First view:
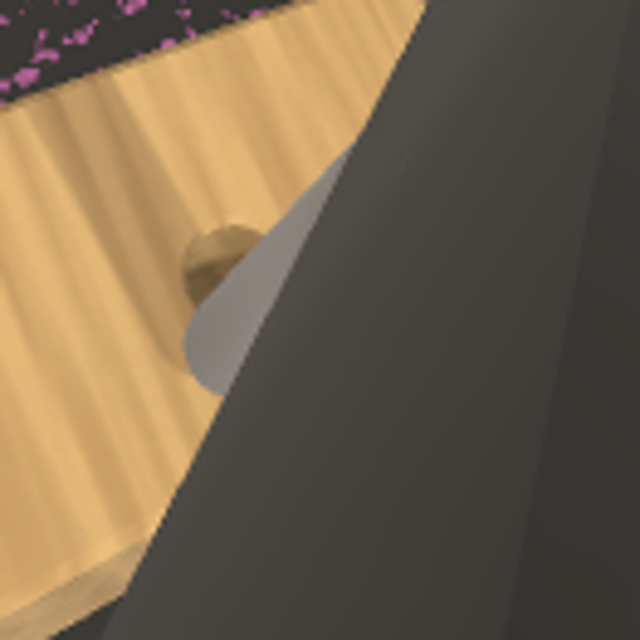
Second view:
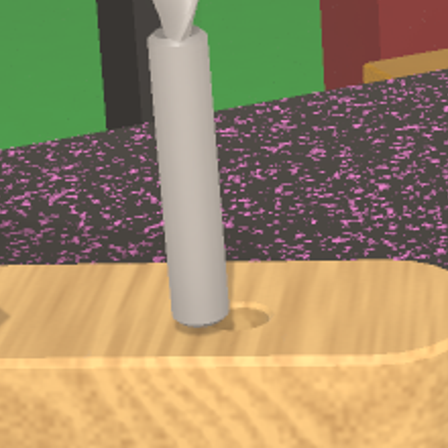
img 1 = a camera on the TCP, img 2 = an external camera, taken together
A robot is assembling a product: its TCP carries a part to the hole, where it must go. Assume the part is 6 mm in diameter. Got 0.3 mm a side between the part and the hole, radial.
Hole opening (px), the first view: [239, 273]
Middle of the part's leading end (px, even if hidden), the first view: [229, 347]
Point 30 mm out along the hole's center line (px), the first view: [432, 37]
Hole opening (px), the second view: [238, 315]
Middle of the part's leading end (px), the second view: [201, 317]
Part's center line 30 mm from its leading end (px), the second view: [177, 41]
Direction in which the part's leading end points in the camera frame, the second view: [0.07, 0.96, 0.27]
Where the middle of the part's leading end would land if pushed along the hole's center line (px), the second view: [202, 332]
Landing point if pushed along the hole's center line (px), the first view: [220, 358]

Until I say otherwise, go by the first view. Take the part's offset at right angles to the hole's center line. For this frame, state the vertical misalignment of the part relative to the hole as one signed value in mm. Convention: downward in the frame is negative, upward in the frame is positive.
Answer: -5 mm

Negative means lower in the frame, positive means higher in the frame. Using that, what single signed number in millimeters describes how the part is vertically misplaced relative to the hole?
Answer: -5 mm

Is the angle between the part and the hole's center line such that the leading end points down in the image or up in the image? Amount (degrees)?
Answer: Up, 2°

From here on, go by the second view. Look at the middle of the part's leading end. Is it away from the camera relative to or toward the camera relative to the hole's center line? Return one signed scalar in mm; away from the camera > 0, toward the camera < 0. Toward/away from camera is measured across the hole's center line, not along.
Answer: -3

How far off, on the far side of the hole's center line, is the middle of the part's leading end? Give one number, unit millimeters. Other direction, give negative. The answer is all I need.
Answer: -3
